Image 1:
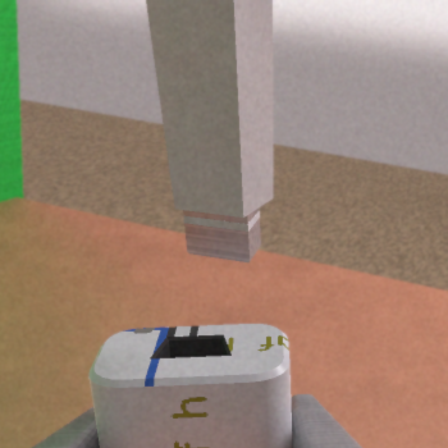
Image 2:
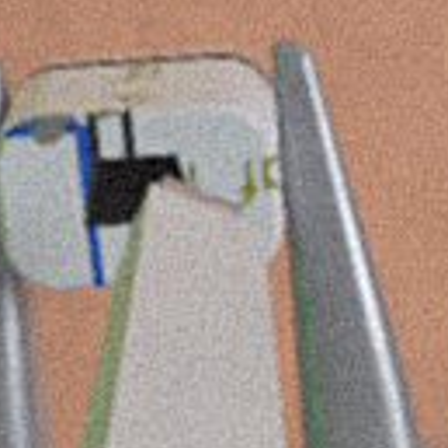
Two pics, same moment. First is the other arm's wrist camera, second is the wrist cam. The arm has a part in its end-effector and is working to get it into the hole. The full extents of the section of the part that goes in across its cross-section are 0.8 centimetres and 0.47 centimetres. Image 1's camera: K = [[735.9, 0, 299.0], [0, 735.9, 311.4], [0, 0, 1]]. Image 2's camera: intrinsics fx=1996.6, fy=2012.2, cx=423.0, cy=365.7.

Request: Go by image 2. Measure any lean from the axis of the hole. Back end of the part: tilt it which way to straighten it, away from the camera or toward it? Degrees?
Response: Toward the camera, 3°
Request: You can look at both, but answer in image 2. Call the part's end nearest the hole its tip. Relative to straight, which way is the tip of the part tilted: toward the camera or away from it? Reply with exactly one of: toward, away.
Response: toward
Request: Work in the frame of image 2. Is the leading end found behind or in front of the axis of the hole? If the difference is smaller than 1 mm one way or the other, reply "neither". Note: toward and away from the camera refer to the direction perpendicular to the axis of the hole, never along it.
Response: In front
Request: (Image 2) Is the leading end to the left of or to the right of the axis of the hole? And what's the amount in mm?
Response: 4.3 mm right
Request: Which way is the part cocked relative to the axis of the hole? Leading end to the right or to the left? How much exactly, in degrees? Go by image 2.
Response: 1 degree left
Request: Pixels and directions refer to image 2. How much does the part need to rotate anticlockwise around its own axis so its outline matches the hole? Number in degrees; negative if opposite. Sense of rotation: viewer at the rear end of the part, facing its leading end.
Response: +26
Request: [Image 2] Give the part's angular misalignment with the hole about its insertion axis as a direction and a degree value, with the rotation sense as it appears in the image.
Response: clockwise 26 deg
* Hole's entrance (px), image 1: (193, 346)
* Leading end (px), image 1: (228, 251)
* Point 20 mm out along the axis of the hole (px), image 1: (177, 177)
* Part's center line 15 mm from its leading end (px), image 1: (219, 117)
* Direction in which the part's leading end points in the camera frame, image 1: [0.02, 0.90, 0.44]
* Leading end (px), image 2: (191, 215)
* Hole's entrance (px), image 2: (137, 190)
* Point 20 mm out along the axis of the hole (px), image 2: (122, 287)
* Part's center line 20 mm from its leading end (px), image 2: (183, 338)
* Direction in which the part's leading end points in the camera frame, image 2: [-0.08, -0.47, 0.88]
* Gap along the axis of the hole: 11.0 mm
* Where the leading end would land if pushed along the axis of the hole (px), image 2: (195, 166)
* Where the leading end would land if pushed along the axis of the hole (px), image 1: (234, 338)
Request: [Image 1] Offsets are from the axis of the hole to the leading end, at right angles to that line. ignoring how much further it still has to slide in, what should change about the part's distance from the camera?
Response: make it closer
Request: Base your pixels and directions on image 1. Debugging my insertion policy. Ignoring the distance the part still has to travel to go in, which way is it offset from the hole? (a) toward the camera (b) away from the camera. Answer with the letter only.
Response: b
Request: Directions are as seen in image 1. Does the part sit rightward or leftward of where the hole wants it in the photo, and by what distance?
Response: Rightward, 4.9 mm
